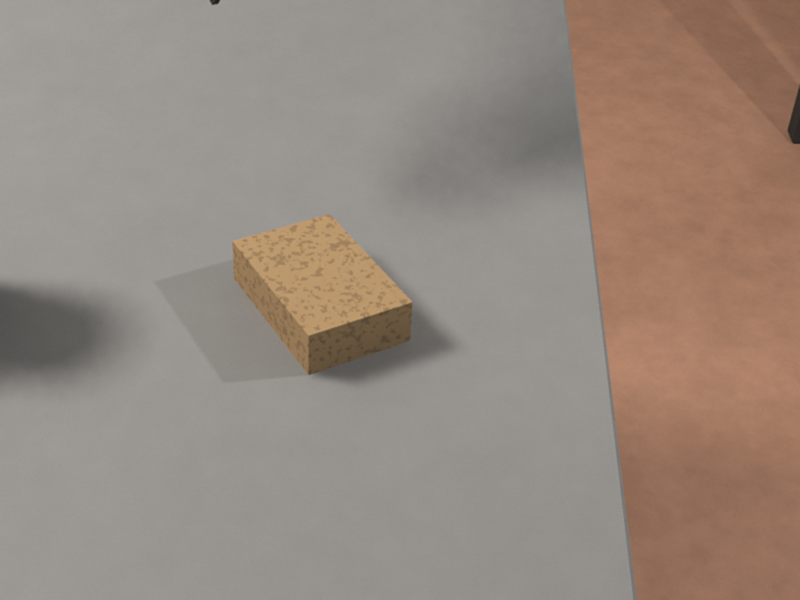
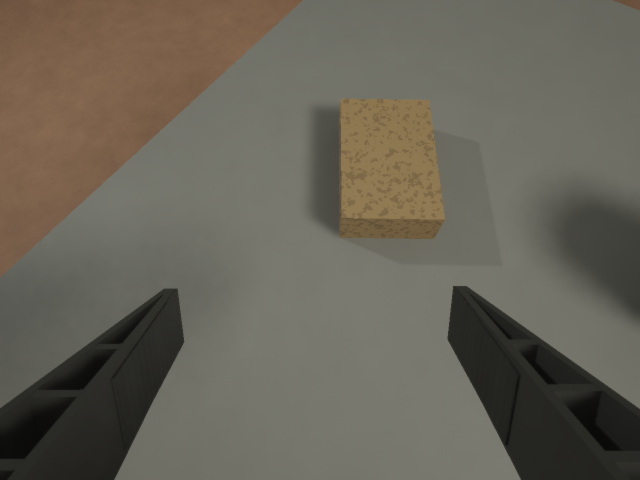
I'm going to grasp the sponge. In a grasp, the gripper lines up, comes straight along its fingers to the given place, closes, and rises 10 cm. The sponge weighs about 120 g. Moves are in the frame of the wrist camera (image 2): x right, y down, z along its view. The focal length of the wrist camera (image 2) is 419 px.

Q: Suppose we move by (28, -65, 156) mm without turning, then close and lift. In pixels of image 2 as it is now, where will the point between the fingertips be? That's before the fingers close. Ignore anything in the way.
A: (361, 172)

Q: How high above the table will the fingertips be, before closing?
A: 17 mm

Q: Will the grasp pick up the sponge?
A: No

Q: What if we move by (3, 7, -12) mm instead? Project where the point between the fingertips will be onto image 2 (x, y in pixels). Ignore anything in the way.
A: (329, 351)

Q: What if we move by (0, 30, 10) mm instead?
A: (315, 409)

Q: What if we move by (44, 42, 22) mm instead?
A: (450, 429)

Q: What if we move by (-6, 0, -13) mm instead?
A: (290, 324)

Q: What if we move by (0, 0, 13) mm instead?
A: (316, 307)

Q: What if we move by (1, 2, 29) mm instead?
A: (319, 306)

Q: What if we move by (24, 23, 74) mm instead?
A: (369, 336)

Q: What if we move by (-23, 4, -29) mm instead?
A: (205, 359)
